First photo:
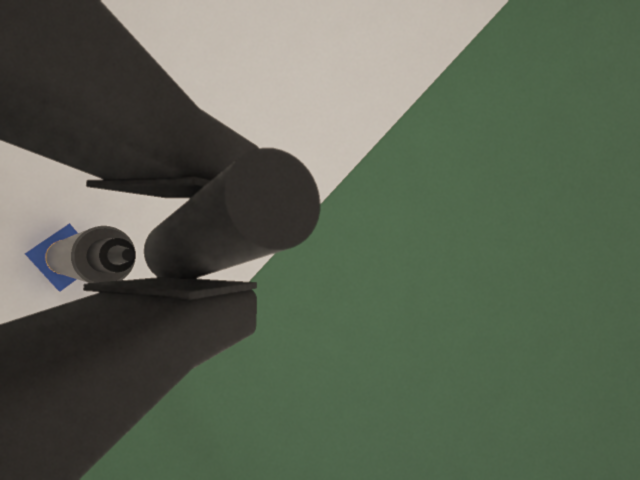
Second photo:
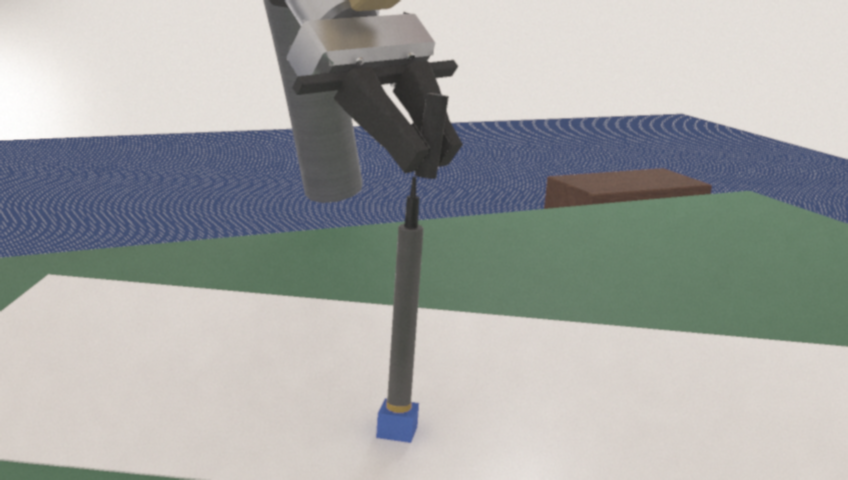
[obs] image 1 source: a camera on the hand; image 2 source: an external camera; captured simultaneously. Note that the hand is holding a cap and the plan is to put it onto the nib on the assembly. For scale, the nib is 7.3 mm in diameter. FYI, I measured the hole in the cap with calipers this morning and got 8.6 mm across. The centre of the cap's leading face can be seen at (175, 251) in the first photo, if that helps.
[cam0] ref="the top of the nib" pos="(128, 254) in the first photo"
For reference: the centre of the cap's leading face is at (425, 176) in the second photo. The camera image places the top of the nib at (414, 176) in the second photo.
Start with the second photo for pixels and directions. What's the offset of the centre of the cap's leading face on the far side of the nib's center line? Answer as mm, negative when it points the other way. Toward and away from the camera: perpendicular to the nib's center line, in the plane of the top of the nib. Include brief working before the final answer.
Leading end at (425, 176), nib at (414, 176)
Gap along the axis ≈ 1.6 mm
Pushed straight on, it lands at (425, 180)
Its miss has a component of 2.5 px towards the camera
Scale that way ≈ 0.47 px/mm
Offset = 2.5 / 0.47 = 5.3 mm
Answer: -5.3
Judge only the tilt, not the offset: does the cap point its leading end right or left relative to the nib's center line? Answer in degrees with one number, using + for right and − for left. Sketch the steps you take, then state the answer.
Leading end at (425, 176)
30 mm back along its center line: (434, 117)
If it were straight, that would be at (429, 117)
The difference has a component of 4.7 px right
At about 2.02 px/mm, that's 4.7 / 2.02 = 2.3 mm
Its back end leans asin(2.3 / 30) = 4° that way, so its leading end points left
Answer: -4
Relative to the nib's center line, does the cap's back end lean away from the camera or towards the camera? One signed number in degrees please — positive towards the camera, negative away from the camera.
-6
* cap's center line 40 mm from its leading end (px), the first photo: (269, 201)
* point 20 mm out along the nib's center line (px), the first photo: (156, 253)
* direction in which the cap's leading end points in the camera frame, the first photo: [-0.50, 0.16, 0.85]
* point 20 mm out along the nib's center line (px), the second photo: (417, 138)
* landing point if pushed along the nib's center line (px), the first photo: (173, 252)
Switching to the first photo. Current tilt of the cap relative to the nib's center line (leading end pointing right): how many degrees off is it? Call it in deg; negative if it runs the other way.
1
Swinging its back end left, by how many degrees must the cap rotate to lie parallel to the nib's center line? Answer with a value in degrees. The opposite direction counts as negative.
-1
